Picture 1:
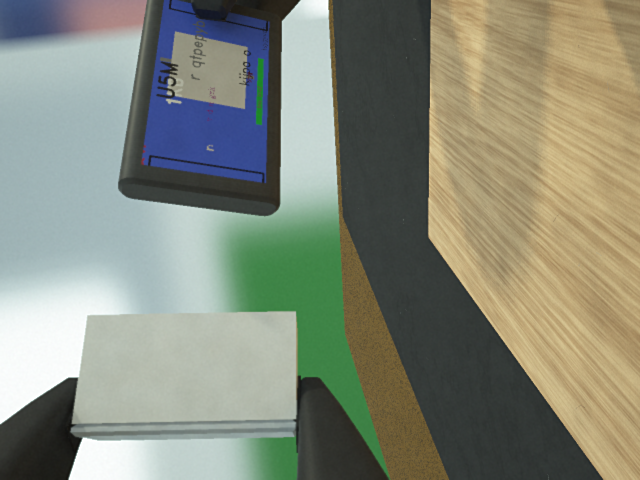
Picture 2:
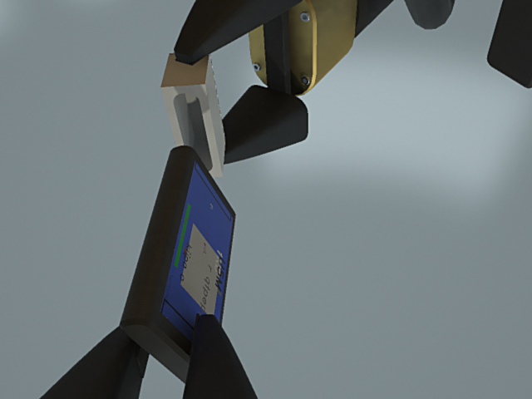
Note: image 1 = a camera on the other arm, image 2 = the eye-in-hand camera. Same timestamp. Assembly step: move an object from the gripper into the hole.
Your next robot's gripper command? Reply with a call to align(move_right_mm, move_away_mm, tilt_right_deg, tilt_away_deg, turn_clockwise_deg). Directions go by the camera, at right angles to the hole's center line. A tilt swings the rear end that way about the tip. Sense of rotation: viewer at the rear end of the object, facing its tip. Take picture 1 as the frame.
align(1.2, 6.7, -1, -4, 17)

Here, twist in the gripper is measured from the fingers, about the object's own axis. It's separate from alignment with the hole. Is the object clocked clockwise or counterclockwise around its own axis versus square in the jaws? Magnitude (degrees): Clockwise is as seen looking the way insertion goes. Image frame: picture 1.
Counterclockwise, 20°
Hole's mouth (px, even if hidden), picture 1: [198, 322]
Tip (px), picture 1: [201, 201]
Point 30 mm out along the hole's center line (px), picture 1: [205, 209]
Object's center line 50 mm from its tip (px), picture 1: [213, 50]
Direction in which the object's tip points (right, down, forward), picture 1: [0.02, 0.89, -0.45]
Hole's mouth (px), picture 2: [194, 135]
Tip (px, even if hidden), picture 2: [205, 184]
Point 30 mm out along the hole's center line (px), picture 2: [186, 187]
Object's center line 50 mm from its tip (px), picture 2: [180, 306]
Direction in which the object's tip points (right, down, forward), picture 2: [0.05, -0.71, 0.70]
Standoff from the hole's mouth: 29.0 mm
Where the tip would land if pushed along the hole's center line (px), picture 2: [210, 134]
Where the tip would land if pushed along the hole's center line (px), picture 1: [193, 314]
